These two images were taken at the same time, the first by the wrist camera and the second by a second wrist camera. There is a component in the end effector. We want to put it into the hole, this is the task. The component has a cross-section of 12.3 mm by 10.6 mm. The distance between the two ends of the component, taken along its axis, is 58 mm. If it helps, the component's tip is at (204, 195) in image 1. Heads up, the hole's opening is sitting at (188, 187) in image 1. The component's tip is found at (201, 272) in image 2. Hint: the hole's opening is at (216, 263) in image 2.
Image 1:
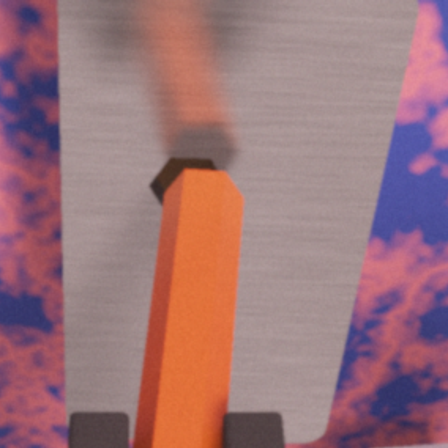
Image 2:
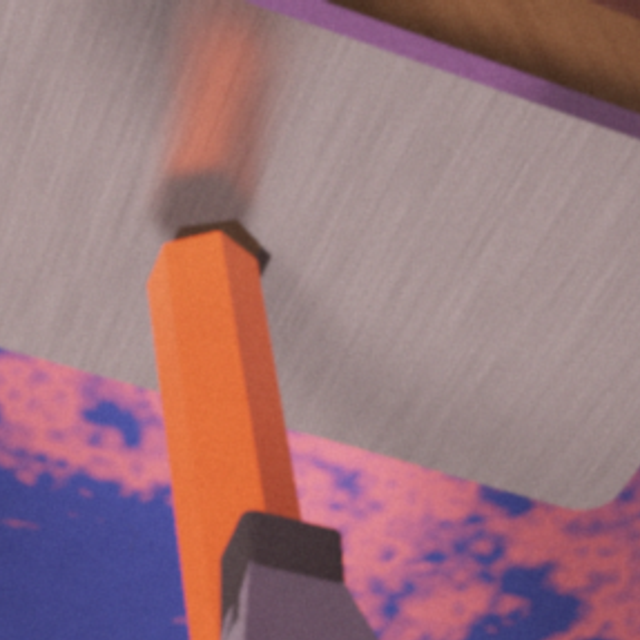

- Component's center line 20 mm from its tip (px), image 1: (194, 294)
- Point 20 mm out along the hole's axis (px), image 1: (191, 268)
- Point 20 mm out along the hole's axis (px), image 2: (216, 379)
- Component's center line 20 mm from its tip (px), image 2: (222, 411)
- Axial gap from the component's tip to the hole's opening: 5.5 mm
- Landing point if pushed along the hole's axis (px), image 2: (201, 241)
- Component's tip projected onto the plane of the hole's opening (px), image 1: (203, 174)
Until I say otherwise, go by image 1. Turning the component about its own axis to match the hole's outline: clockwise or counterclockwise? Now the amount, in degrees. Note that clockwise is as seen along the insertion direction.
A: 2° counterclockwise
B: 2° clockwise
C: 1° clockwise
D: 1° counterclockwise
B
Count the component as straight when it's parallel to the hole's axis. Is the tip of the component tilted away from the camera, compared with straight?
No
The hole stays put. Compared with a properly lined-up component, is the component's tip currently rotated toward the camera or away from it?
The tip is rotated 8° toward the camera.
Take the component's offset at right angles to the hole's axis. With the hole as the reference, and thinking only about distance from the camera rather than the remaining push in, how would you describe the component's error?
Closer to the camera than the target
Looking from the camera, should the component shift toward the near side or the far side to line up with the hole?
Far side
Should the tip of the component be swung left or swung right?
It should be swung left.
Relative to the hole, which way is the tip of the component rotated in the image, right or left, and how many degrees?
Right, 6 degrees
